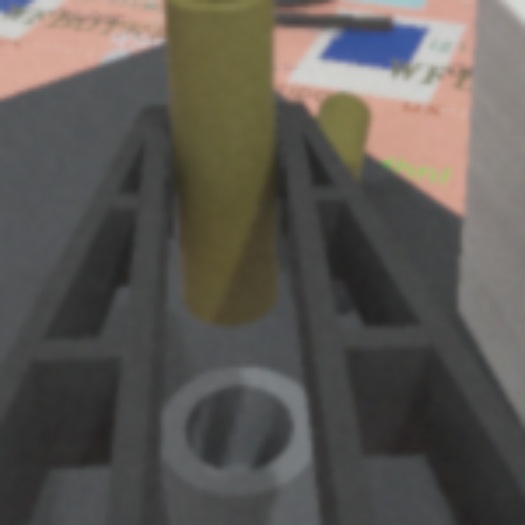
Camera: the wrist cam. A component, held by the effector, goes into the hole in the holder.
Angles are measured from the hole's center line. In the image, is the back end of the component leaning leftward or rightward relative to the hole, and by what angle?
Rightward, 2°
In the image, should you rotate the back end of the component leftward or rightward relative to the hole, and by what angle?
Leftward, 2°
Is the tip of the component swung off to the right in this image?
No.
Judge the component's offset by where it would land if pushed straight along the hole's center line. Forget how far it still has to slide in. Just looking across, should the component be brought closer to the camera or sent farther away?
closer
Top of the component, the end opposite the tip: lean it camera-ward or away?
Camera-ward
